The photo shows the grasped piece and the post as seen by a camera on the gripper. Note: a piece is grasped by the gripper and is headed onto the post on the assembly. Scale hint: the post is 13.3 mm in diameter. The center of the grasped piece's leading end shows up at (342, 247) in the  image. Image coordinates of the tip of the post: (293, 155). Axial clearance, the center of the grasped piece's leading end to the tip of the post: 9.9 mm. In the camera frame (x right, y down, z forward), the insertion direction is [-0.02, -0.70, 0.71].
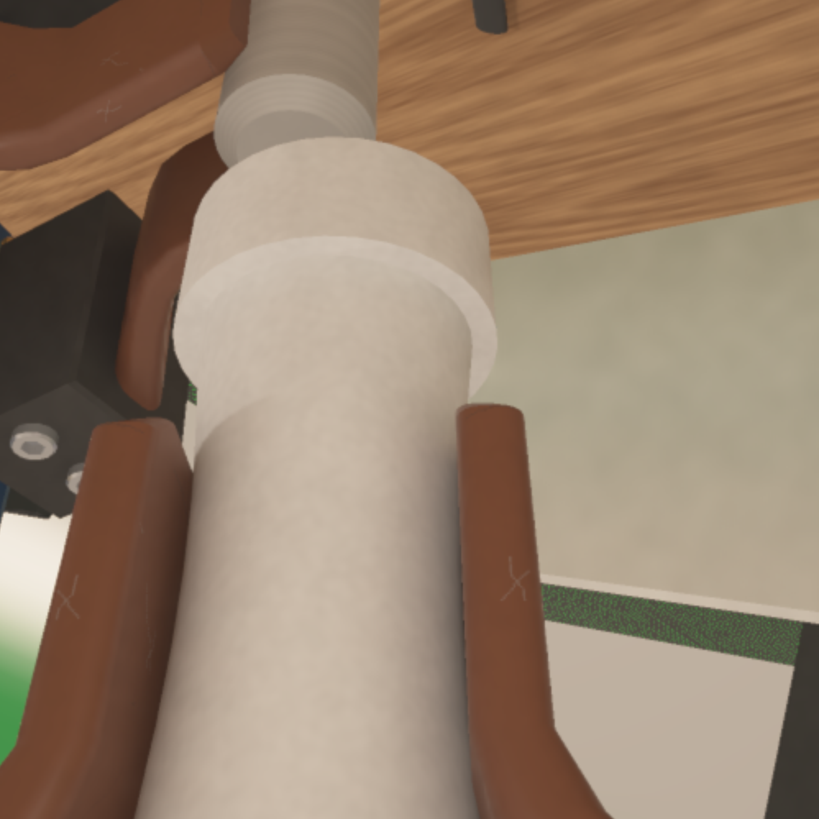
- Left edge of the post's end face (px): (236, 150)
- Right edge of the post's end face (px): (350, 160)
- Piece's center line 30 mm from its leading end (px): (320, 644)
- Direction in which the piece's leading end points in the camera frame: [-0.02, -0.70, 0.71]
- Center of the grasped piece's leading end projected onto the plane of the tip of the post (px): (347, 159)
